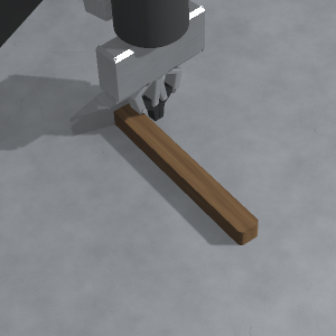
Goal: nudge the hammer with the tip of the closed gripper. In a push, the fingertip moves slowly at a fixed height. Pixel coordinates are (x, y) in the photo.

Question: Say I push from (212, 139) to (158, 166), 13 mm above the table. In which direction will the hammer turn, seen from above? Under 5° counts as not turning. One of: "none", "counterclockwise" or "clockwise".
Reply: clockwise
